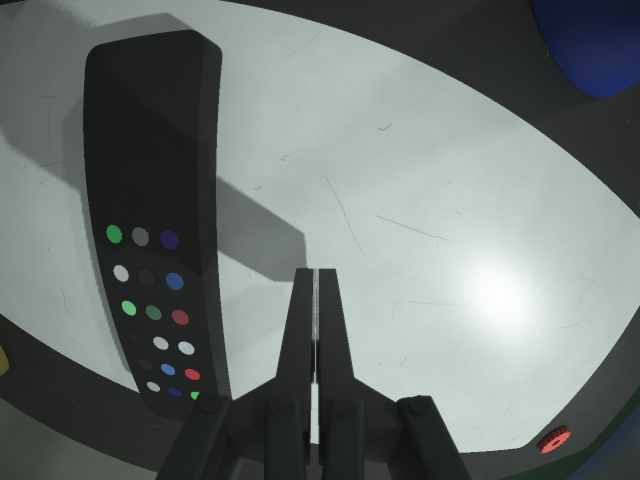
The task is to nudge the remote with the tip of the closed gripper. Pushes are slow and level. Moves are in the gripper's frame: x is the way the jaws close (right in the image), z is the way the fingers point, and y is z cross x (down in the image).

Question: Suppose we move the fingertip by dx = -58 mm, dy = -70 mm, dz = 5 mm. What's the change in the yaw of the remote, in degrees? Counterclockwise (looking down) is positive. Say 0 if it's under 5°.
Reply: 16

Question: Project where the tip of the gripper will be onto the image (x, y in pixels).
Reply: [146, 96]

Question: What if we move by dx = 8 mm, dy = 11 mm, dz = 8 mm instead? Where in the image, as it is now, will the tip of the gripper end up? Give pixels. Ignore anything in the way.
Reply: [335, 302]
